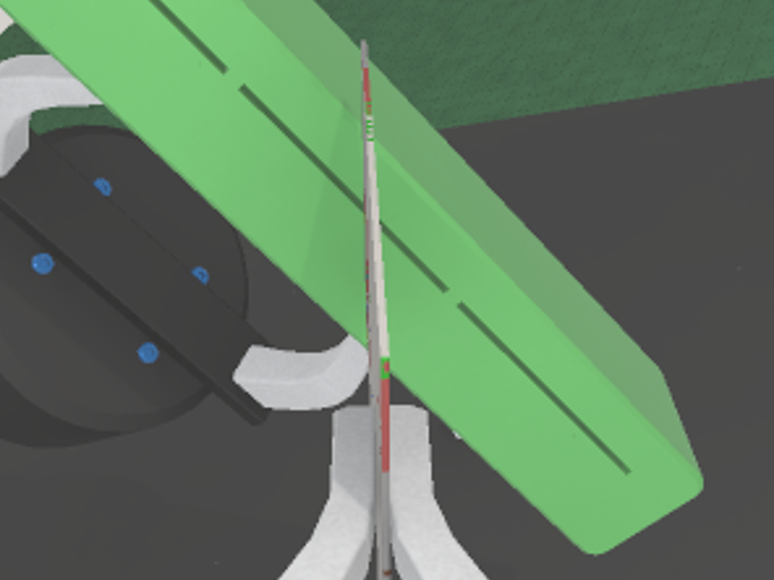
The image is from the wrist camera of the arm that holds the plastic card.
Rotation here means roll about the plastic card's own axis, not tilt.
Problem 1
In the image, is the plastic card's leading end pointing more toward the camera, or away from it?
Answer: away
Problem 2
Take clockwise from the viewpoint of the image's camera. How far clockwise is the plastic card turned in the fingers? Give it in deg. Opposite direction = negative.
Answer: 0
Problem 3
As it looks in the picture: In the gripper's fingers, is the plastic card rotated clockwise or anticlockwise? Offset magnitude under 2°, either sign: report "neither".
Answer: neither
